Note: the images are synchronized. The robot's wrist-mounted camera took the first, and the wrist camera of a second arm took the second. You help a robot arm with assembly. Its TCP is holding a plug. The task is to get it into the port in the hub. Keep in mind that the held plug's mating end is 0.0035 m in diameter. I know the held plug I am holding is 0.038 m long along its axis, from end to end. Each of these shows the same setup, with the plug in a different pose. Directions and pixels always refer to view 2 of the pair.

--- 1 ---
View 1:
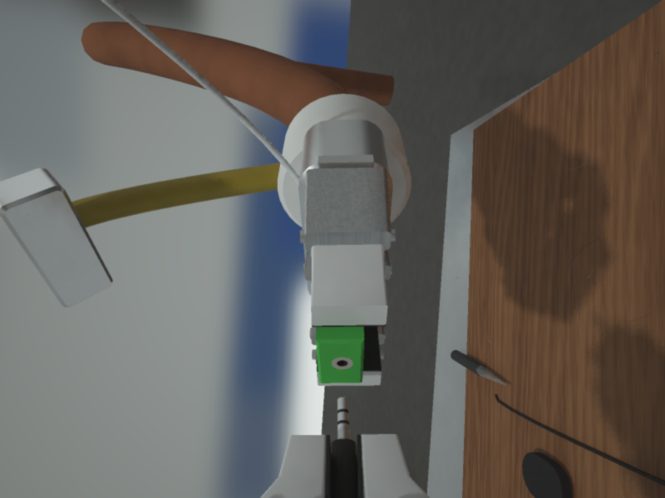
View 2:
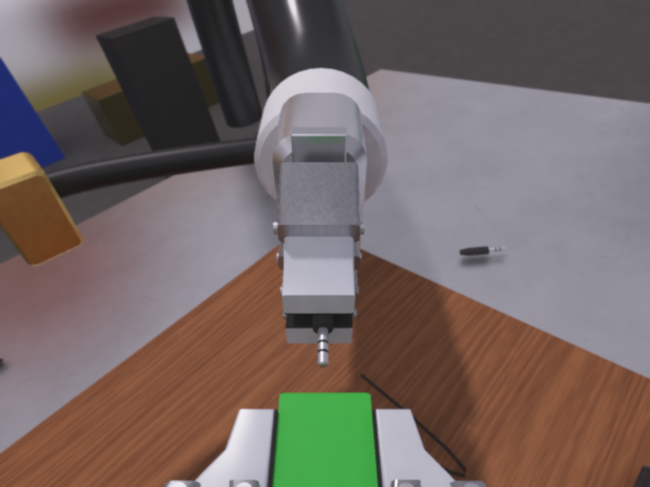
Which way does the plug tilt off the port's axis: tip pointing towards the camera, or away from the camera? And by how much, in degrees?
0 degrees

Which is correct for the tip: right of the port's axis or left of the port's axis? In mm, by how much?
0 mm

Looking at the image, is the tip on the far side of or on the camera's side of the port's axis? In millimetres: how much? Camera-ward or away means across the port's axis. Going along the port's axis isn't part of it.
0 mm

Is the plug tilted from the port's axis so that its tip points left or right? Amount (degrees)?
0 degrees

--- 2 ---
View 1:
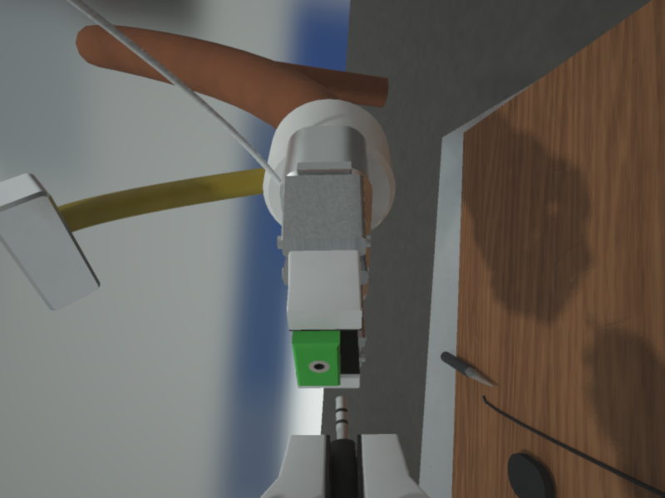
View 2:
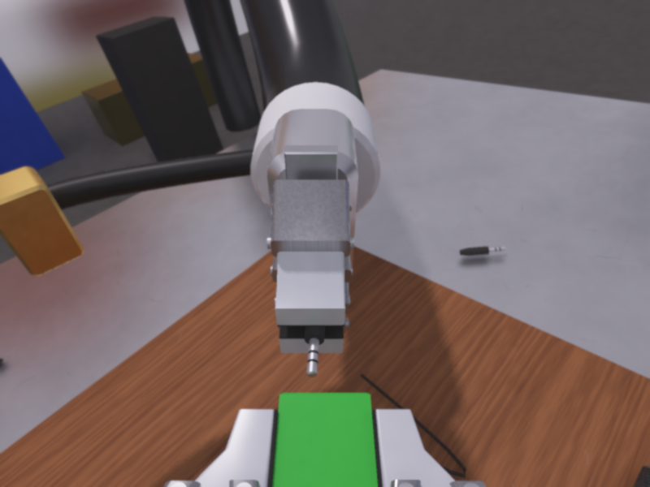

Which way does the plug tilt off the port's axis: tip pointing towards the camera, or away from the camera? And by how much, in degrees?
1 degree towards

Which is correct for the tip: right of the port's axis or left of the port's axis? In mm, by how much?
4 mm left

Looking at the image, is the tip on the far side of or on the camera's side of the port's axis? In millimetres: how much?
7 mm to the far side

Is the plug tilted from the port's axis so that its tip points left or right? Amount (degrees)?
3 degrees left
